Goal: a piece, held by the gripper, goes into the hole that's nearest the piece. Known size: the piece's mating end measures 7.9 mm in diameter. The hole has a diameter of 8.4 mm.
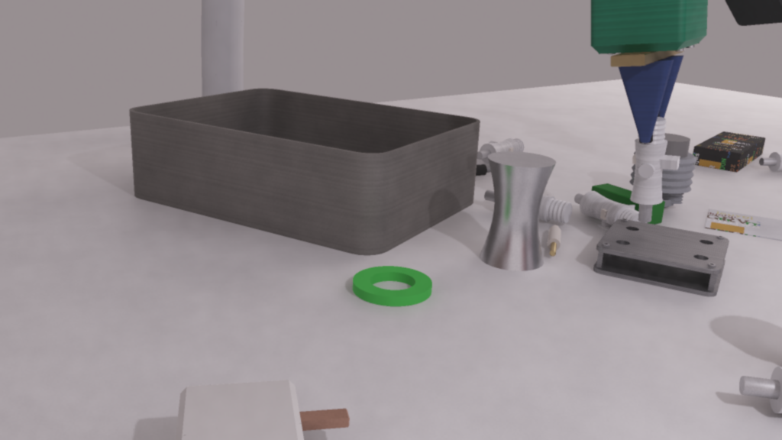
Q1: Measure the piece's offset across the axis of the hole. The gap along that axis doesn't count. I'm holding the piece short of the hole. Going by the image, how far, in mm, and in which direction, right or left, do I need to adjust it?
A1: 6.5 mm, left

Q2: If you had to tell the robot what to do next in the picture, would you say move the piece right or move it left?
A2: I'd say move it left.

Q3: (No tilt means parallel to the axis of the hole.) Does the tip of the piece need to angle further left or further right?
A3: Further left

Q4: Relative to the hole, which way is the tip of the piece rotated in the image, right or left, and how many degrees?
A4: Right, 4 degrees
